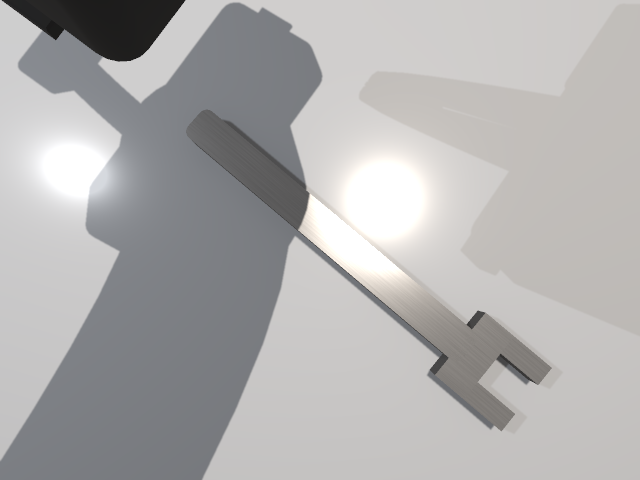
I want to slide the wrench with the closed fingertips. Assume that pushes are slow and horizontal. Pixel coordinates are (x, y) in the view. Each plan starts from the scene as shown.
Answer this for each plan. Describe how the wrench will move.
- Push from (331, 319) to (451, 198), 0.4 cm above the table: It slides, and turns counterclockwise by about 30° (seen from above).
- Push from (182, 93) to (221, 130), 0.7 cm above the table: It slides along with almost no turn.
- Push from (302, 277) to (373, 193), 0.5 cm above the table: It slides, and turns clockwise by about 25° (seen from above).
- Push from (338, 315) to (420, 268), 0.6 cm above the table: It slides, and turns counterclockwise by about 15° (seen from above).
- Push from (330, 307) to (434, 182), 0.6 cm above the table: It slides, and turns clockwise by about 25° (seen from above).
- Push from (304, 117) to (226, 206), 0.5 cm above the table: It slides, and turns counterclockwise by about 20° (seen from above).
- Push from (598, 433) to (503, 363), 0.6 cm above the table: It slides along with almost no turn.
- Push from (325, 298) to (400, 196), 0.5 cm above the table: It slides, and turns clockwise by about 30° (seen from above).
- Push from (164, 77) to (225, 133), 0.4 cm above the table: It slides along with almost no turn.
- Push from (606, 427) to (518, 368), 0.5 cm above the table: It slides along with almost no turn.
